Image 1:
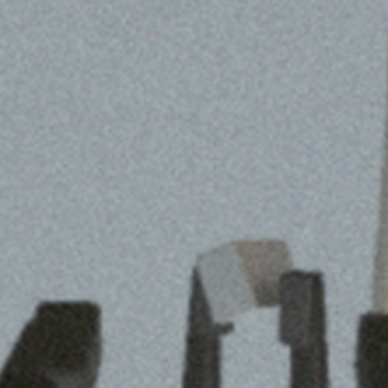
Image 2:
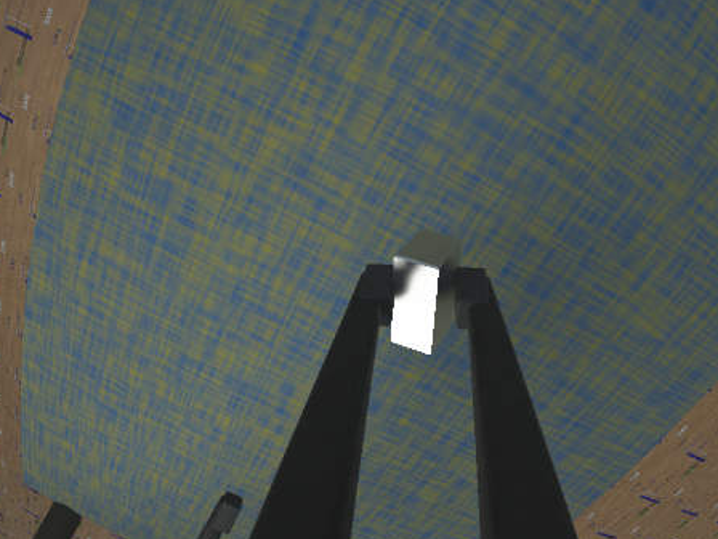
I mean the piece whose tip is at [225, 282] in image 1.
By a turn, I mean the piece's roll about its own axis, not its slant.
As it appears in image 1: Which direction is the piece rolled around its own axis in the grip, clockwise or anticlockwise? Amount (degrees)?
23° anticlockwise

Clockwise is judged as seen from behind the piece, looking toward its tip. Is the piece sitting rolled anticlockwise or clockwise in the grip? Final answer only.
clockwise
